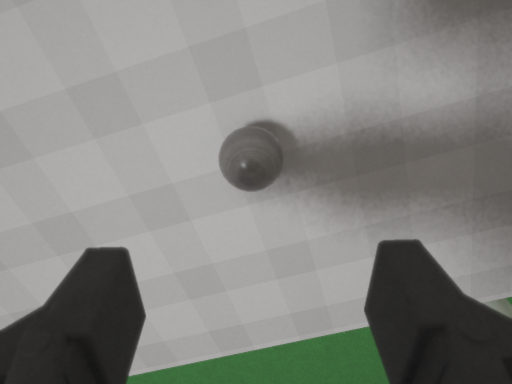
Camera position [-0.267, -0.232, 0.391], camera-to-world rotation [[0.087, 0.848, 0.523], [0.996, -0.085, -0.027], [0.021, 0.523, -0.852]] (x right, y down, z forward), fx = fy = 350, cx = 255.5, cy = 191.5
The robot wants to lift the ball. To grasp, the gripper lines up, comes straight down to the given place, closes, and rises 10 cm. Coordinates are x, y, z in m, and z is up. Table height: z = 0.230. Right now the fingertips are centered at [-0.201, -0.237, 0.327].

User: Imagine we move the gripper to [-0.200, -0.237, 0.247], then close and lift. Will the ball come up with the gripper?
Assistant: Yes

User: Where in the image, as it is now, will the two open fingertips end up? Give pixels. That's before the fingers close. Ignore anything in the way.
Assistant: [186, 154] and [317, 151]

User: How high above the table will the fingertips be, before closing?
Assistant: 0.017 m
